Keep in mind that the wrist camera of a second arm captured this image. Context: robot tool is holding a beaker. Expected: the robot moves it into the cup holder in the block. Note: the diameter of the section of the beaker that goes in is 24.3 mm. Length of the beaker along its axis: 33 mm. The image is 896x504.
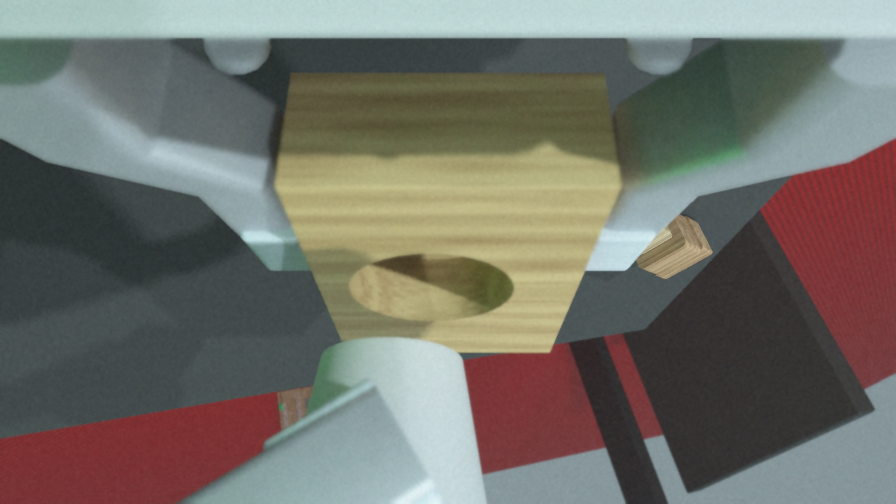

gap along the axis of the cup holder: 11.0 mm
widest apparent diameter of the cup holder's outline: 165 px
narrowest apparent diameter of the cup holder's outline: 67 px
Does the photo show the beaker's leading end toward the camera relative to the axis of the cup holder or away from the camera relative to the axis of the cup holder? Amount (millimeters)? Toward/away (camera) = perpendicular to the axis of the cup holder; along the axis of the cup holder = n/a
away, 5.7 mm
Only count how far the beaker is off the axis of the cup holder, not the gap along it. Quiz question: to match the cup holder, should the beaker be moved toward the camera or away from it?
Toward it
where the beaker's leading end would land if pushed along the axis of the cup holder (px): (394, 302)
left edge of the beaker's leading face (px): (321, 360)
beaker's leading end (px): (392, 361)
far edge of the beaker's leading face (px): (393, 381)
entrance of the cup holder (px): (431, 290)
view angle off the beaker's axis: 72°
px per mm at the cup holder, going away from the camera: 2.4
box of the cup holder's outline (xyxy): [348, 253, 513, 320]
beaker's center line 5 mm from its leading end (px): (390, 390)
